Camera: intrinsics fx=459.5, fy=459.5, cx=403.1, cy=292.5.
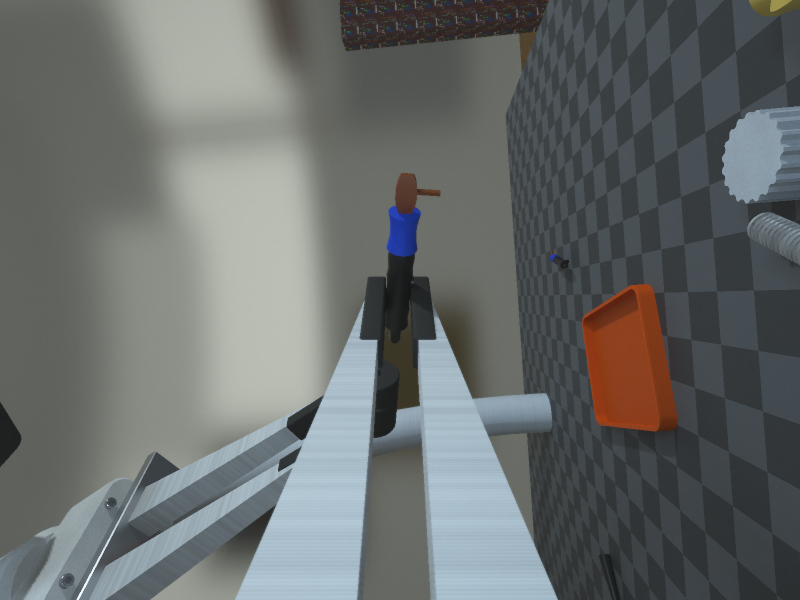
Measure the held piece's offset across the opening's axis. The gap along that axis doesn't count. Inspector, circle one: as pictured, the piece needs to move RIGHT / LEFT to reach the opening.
Left

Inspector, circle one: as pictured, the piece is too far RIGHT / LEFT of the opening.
Right

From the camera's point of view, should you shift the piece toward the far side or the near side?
The far side

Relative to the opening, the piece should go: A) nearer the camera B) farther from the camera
B

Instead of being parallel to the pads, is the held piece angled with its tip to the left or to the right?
Left

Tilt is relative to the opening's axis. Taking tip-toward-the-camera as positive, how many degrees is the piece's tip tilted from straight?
-9.7 degrees

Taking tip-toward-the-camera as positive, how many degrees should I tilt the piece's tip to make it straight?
9.7 degrees

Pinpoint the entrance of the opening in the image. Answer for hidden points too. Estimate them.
(375, 372)

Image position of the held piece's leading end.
(394, 341)

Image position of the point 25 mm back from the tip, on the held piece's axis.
(399, 281)

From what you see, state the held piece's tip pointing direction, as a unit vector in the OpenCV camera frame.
[-0.07, 0.78, 0.62]

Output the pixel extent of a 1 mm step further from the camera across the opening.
1.8

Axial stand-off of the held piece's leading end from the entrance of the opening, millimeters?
15.5 mm

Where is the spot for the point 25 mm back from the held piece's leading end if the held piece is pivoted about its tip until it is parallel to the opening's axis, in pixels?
(399, 273)

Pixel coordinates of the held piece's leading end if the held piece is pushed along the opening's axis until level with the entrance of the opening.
(392, 377)
